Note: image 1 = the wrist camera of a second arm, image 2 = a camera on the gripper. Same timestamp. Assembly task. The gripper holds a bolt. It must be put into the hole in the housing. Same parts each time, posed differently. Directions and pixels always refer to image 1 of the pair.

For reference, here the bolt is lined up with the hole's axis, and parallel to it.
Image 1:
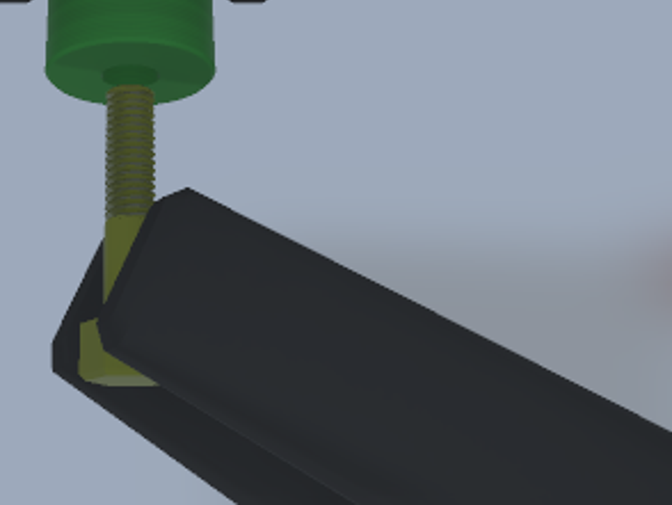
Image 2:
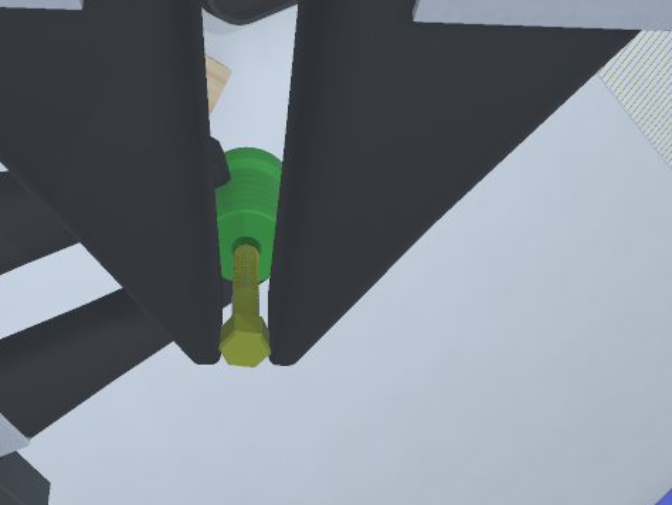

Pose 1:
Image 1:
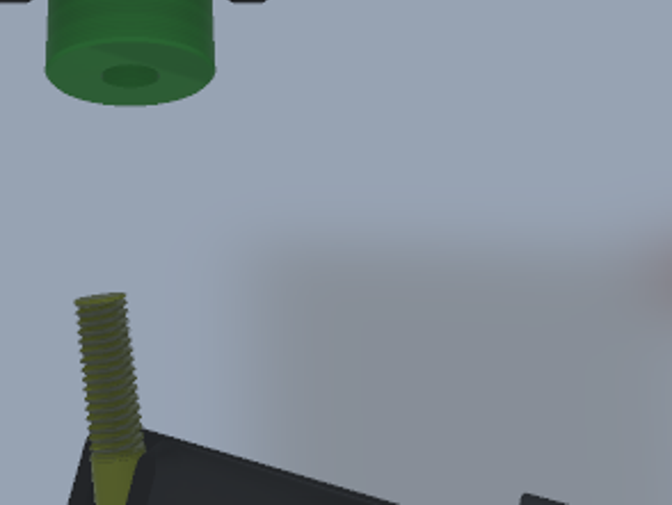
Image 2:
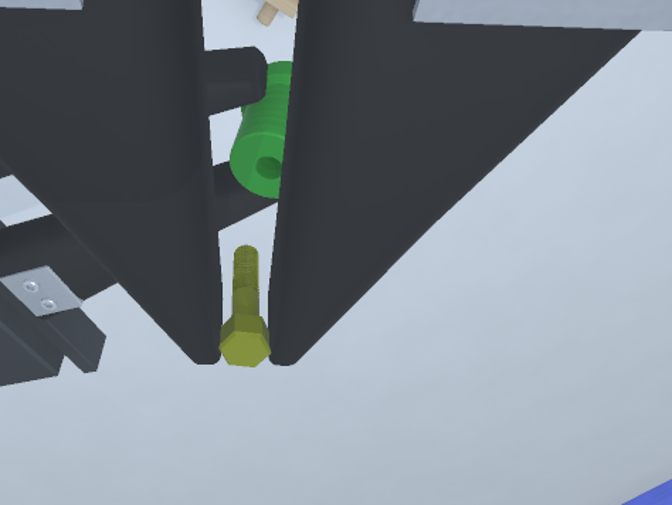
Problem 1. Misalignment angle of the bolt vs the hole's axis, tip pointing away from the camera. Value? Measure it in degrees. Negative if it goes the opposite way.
-16.2
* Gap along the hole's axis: 21.9 mm

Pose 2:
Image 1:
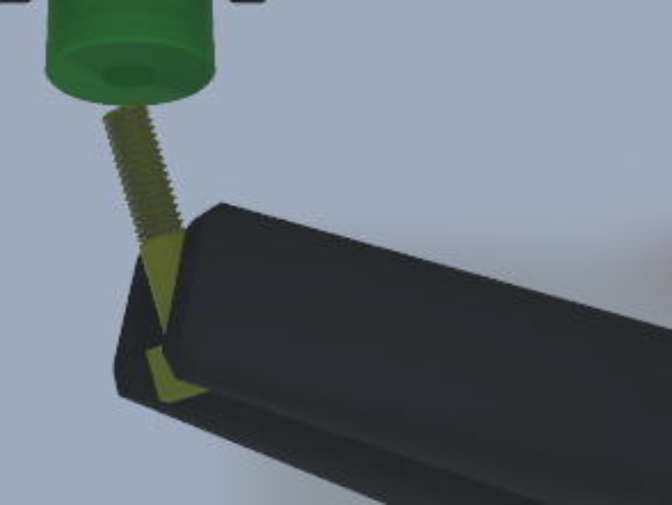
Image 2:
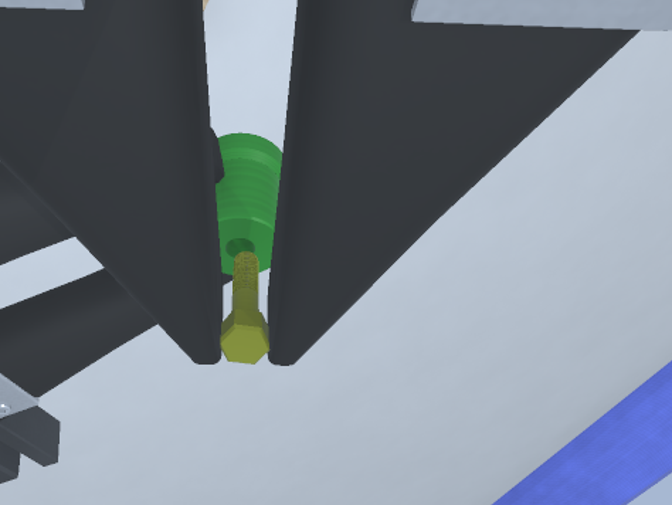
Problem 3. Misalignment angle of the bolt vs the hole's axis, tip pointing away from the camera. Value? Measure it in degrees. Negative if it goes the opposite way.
-6.8
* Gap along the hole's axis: 3.4 mm
